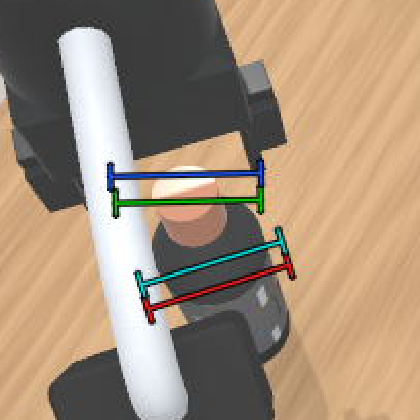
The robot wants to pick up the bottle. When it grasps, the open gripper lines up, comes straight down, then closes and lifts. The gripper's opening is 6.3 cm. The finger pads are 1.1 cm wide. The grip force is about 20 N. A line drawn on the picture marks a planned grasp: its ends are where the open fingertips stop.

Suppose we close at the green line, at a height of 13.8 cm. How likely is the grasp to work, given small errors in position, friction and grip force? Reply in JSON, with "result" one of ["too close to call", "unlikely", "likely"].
{"result": "likely"}
